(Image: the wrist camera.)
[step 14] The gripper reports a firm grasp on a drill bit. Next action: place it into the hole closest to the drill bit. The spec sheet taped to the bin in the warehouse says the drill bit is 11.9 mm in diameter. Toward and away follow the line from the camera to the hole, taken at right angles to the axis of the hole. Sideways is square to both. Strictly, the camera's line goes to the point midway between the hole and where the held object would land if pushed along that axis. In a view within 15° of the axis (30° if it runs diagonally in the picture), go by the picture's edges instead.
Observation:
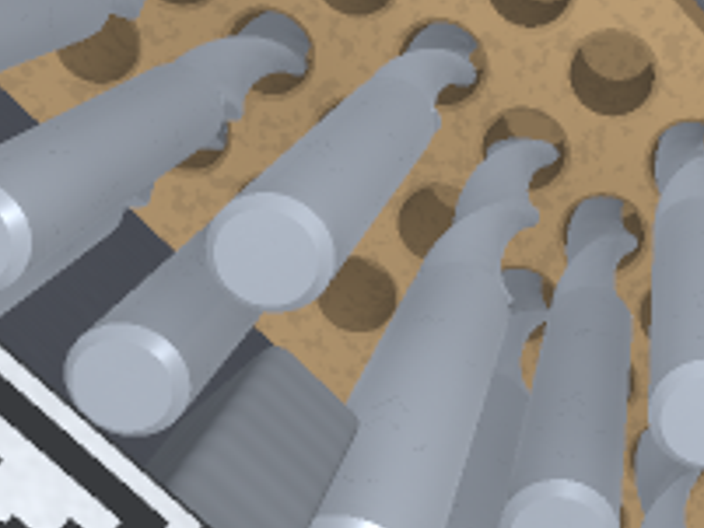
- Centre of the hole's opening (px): [522, 153]
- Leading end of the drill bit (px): [522, 153]
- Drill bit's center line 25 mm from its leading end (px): [502, 202]
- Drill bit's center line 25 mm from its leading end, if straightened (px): [502, 202]
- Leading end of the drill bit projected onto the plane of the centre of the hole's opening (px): [522, 153]
